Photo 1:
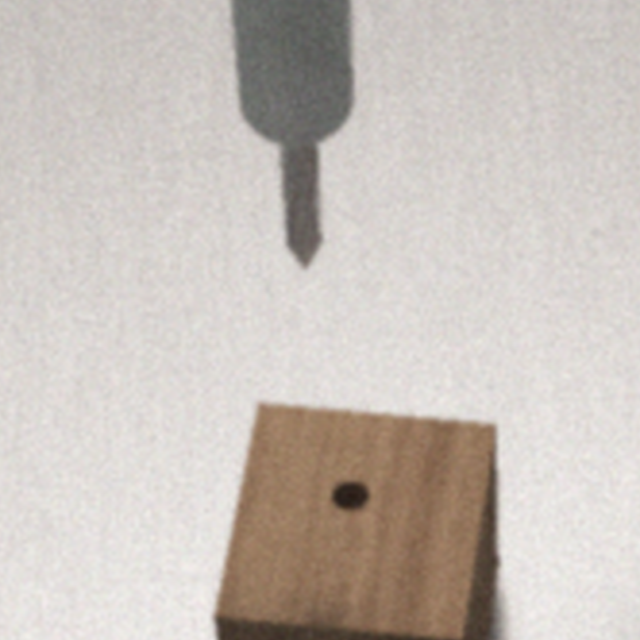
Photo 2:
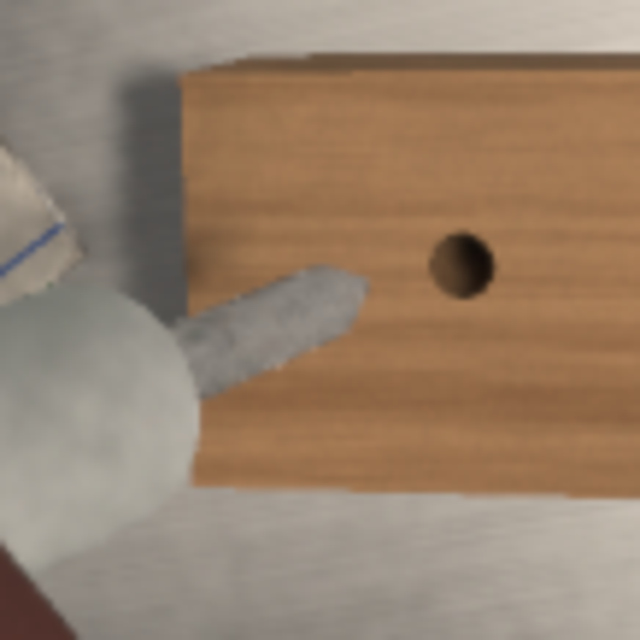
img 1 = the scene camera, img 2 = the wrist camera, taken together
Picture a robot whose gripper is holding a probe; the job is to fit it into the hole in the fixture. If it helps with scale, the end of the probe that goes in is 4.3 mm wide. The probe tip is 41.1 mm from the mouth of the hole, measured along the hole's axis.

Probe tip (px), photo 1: [305, 267]
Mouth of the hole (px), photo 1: [350, 495]
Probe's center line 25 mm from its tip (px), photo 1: [299, 155]
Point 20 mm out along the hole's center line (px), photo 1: [343, 389]
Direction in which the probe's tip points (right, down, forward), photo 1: [-0.02, 0.37, 0.93]
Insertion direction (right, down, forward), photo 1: [0.01, 0.57, 0.82]
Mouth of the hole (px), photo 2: [462, 266]
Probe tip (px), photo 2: [365, 283]
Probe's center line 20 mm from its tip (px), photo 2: [227, 344]
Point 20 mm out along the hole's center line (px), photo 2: [421, 298]
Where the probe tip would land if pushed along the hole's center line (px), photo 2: [458, 218]
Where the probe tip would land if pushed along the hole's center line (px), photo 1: [322, 494]

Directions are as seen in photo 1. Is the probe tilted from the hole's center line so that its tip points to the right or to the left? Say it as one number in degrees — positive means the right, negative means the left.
-0.7

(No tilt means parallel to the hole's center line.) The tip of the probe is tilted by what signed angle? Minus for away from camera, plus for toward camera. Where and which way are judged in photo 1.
-13.1°

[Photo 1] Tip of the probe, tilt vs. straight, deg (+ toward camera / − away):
-13.1°

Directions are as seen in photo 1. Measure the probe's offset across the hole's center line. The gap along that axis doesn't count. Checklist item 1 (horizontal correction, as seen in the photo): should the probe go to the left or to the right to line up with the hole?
Right

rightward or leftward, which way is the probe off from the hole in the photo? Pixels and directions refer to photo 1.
leftward

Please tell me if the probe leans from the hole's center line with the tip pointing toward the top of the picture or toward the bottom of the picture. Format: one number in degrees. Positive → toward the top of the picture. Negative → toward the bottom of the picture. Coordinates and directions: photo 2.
4.1

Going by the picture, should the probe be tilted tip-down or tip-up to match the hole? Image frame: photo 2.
tip-down

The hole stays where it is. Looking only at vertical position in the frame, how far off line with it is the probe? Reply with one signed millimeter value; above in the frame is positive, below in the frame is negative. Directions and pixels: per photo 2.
+3.3 mm

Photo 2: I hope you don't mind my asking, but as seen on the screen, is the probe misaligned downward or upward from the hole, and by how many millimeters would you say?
Upward, 3.3 mm
